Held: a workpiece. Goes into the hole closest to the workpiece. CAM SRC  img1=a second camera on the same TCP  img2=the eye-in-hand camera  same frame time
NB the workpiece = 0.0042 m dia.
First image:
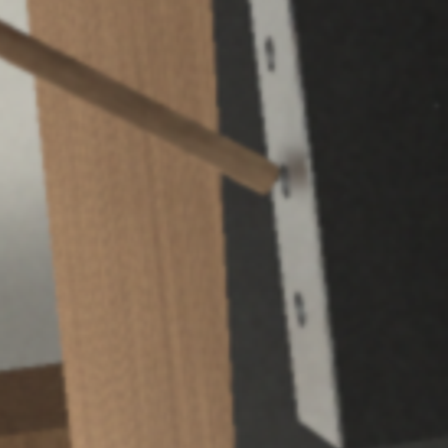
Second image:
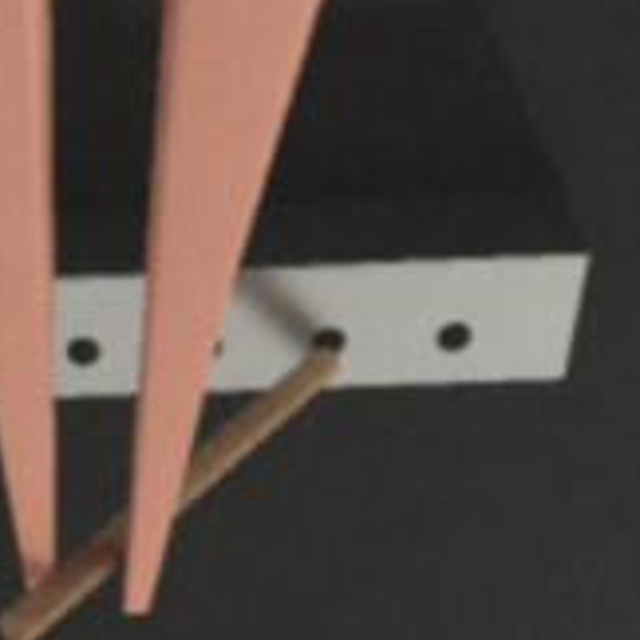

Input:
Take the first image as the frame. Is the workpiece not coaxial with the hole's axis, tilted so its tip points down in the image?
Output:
yes
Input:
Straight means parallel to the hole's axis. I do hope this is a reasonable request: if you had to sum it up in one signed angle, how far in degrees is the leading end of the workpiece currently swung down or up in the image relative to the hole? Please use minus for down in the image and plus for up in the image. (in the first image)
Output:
-32°
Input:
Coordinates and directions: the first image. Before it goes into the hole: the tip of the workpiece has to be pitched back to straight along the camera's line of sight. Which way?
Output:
Toward the lens
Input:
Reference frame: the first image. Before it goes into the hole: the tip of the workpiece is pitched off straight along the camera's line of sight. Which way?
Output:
Away from the lens
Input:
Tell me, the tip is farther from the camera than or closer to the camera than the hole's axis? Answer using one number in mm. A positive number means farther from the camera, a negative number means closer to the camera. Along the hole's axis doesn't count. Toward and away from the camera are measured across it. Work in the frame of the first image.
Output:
2.1
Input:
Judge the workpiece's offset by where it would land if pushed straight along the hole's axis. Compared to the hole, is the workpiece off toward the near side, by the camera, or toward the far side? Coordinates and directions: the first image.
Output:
Toward the far side, 2.1 mm.
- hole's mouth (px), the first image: (284, 181)
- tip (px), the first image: (272, 180)
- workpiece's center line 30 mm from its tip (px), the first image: (64, 72)
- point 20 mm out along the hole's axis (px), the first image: (127, 199)
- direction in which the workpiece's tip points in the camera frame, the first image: [0.86, 0.46, 0.23]
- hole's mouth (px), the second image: (328, 342)
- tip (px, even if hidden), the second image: (326, 360)
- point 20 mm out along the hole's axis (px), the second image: (342, 435)
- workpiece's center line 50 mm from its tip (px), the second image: (119, 539)
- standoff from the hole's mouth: 1.1 mm
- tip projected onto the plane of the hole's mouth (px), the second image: (326, 355)
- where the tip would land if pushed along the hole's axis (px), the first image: (280, 179)
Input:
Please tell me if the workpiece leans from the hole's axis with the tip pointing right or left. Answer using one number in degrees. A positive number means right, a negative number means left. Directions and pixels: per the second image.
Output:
30
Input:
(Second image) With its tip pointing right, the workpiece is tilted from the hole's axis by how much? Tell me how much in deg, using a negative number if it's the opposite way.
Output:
30
